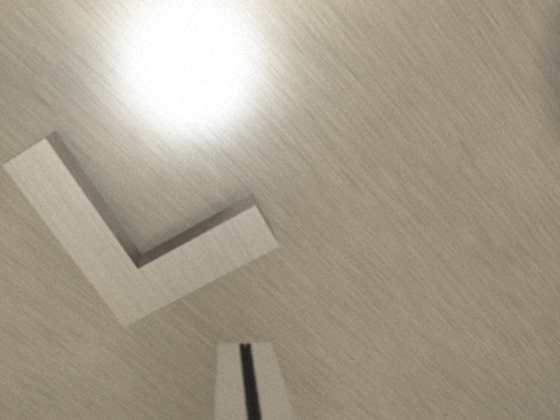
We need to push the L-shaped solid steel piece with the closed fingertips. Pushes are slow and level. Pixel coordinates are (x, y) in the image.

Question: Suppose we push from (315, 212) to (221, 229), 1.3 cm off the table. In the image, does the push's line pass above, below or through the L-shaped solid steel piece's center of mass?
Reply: Through it

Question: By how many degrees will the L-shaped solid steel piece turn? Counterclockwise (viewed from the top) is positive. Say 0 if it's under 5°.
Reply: 0
